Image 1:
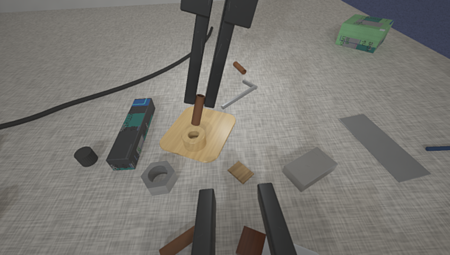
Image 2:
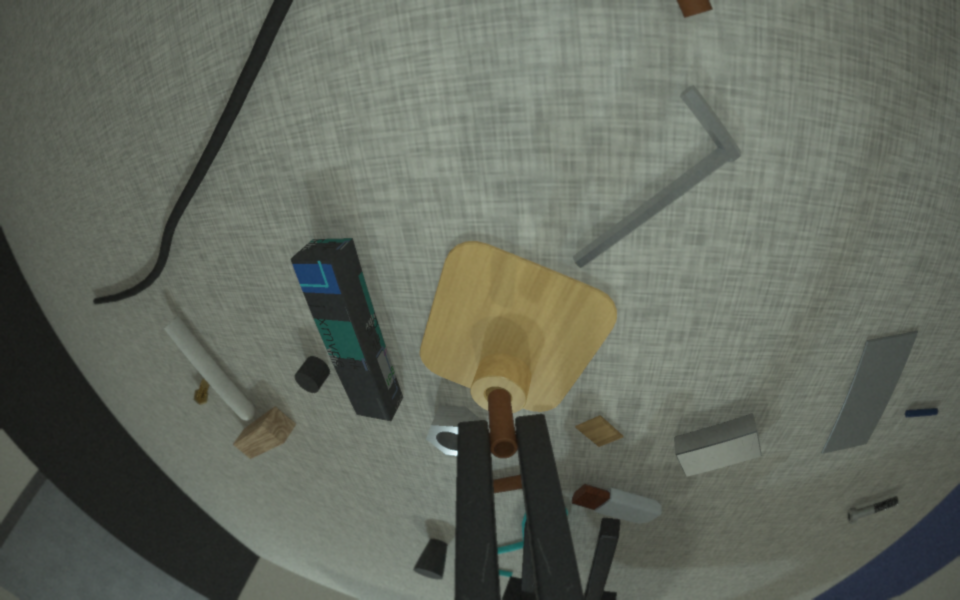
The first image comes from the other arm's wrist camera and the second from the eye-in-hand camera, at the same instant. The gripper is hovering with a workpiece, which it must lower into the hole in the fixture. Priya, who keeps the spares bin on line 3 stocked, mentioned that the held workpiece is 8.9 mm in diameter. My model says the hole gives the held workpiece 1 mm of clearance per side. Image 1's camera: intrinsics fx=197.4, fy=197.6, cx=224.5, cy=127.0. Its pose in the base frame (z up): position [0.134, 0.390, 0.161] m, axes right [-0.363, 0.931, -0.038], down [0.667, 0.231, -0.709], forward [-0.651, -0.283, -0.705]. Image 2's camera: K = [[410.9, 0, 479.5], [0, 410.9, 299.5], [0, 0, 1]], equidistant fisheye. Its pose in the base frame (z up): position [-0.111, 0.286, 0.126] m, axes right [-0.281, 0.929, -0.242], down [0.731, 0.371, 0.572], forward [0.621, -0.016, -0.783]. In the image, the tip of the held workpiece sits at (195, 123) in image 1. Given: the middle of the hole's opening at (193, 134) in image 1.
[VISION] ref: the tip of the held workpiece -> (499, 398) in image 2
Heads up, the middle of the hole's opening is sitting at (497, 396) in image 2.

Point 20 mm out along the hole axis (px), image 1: (190, 119)
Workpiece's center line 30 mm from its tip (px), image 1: (200, 96)
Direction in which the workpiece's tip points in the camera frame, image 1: [-0.23, 0.85, 0.47]
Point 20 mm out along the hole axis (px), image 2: (486, 434)
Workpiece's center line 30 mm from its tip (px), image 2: (504, 447)
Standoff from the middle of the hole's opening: 7.5 mm
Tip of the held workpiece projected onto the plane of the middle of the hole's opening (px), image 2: (502, 384)
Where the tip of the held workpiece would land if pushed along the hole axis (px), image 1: (196, 128)
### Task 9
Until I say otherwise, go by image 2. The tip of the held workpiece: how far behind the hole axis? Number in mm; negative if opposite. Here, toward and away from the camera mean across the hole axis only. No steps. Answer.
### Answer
-8.1
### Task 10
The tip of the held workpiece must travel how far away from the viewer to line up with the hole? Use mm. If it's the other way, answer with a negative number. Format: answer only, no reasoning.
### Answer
8.1
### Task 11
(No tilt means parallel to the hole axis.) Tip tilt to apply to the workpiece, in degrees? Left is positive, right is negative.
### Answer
-11.7°
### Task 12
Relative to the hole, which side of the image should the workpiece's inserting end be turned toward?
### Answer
Right
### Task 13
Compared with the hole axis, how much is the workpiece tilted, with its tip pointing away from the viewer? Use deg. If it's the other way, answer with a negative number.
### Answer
19.0
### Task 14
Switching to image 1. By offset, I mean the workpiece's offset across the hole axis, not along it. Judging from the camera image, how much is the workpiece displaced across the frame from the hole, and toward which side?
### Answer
4.3 mm toward the right
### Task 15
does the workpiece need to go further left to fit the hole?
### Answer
yes
